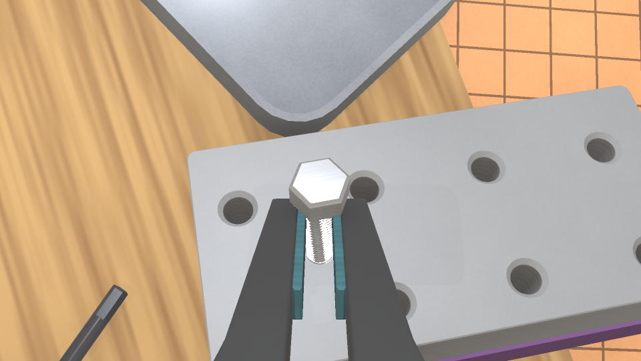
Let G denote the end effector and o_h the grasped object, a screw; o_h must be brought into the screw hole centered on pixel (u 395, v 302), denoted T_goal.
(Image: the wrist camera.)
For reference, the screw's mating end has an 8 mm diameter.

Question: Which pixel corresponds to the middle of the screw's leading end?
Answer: (319, 251)

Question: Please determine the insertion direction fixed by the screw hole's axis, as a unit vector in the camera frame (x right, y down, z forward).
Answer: [-0.02, 0.49, 0.87]

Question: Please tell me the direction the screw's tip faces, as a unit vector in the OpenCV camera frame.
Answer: [0.00, 0.54, 0.84]

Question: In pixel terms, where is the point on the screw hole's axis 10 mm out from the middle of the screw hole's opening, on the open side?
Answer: (400, 289)

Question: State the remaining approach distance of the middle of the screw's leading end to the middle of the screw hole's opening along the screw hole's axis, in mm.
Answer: 2.9 mm

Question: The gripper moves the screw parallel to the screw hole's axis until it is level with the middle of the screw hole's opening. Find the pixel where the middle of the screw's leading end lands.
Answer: (319, 255)

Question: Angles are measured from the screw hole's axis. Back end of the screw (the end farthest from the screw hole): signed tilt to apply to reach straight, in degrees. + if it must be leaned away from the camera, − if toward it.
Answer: -3°

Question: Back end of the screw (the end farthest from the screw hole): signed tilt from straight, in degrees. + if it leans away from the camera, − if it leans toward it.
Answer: 3°

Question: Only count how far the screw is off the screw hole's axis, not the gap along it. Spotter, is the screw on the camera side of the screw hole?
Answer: No

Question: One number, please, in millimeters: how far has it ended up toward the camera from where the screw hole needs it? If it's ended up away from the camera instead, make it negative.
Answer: -8.4 mm

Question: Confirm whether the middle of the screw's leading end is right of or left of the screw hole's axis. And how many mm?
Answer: 22.6 mm left

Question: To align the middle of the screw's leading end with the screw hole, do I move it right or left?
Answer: Right

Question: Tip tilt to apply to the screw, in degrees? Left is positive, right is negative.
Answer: +2°

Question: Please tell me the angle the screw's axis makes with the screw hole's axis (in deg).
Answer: 4

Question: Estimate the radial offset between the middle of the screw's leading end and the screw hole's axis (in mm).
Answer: 24.2
